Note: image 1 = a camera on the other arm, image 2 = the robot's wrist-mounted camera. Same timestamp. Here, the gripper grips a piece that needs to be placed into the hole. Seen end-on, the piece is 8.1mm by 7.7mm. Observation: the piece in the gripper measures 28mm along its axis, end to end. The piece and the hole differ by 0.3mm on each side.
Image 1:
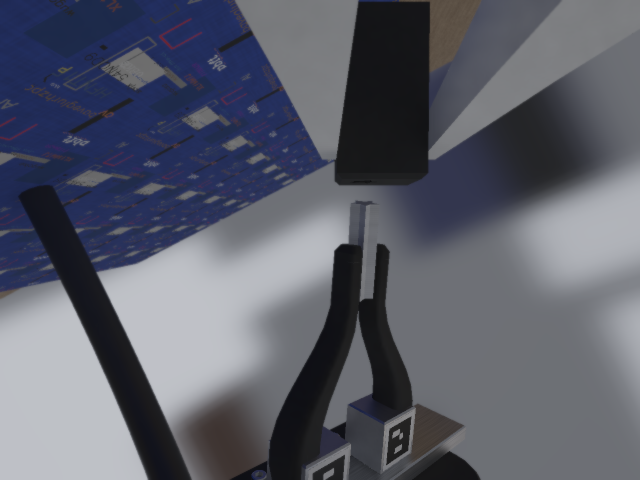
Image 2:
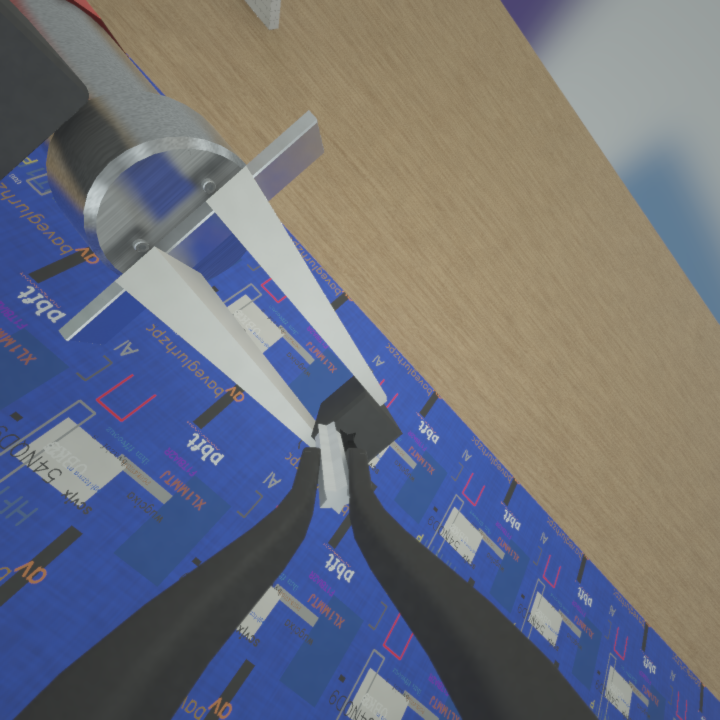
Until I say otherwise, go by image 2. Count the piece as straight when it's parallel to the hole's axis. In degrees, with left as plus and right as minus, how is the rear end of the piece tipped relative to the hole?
-8°
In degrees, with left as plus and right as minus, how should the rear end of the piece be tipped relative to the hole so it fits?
+8°
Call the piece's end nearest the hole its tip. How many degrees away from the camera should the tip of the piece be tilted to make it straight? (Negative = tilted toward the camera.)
11°
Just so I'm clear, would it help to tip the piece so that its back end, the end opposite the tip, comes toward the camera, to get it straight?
Yes
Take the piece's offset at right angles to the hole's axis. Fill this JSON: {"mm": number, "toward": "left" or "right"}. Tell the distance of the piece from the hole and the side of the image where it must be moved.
{"mm": 6.2, "toward": "right"}
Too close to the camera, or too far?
Too close.
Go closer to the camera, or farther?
Farther.
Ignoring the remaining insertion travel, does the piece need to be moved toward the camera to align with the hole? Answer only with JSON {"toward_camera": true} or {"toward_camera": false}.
{"toward_camera": false}
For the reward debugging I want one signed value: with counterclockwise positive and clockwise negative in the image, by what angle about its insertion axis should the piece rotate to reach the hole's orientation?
-19°
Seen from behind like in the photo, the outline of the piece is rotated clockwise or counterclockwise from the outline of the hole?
counterclockwise
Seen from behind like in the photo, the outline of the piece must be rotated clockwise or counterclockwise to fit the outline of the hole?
clockwise
